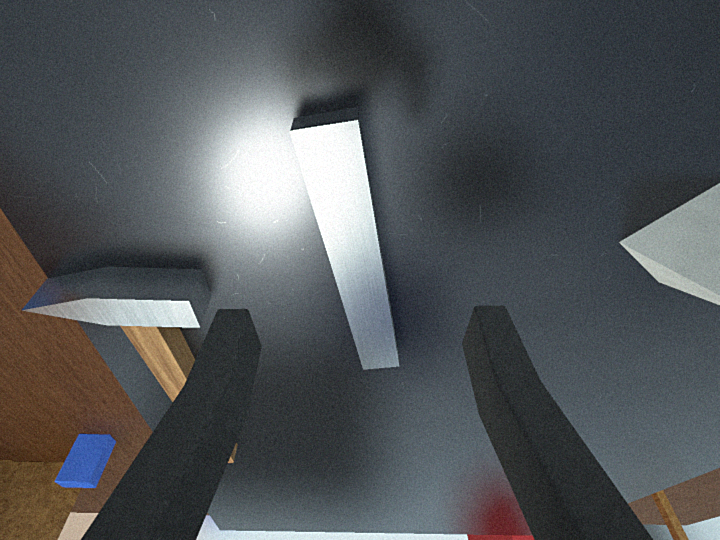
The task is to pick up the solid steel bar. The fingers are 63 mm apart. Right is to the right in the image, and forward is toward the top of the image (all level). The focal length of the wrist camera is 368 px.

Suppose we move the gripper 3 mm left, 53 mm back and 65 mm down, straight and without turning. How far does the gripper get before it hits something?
All the way

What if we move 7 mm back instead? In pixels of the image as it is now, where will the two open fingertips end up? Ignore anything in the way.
[260, 342] and [462, 340]

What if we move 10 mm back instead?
[262, 347] and [461, 345]

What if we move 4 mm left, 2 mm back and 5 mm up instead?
[240, 347] and [455, 344]

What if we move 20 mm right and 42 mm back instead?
[330, 394] and [496, 392]

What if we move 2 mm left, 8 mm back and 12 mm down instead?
[260, 313] and [448, 311]

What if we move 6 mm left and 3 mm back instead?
[236, 334] and [445, 332]

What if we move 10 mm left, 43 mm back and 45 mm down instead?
[271, 304] and [405, 302]
